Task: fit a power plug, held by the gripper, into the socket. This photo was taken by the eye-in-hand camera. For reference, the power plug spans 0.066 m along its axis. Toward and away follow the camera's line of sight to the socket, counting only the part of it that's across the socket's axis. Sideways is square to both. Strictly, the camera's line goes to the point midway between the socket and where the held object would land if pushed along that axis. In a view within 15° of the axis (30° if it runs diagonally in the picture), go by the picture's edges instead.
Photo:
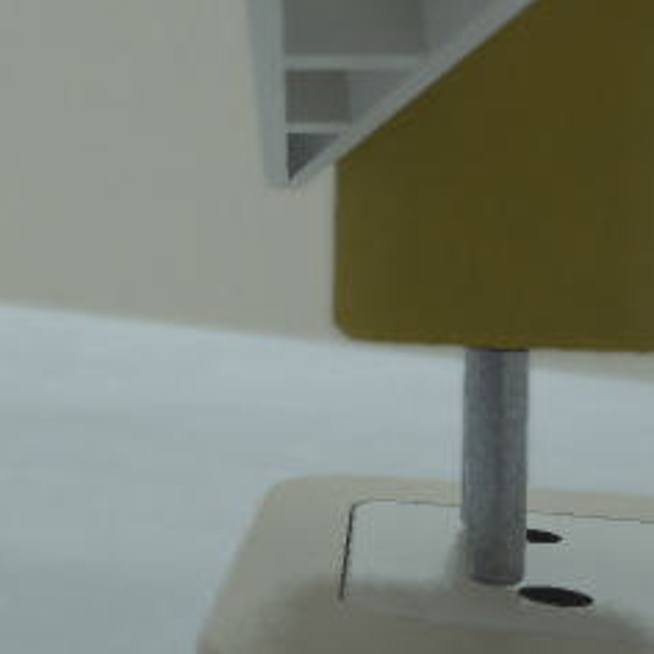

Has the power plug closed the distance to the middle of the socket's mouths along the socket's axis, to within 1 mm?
yes
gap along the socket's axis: 0 mm
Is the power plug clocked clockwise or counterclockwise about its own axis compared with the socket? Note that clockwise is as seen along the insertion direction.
clockwise
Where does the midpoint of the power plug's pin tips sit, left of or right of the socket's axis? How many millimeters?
left, 4 mm
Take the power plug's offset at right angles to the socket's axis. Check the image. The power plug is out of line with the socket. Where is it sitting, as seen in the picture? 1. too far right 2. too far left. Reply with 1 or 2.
2
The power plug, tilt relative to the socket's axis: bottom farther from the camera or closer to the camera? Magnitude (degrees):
closer, 1°
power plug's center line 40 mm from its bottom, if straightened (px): x=500, y=86
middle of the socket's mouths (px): x=541, y=563
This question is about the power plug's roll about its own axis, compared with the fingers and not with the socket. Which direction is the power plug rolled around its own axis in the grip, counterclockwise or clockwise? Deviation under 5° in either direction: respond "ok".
clockwise
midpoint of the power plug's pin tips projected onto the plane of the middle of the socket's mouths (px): x=489, y=557
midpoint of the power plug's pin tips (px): x=489, y=552
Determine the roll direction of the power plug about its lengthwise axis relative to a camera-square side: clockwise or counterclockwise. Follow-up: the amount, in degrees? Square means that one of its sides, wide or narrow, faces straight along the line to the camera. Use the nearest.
counterclockwise, 2°
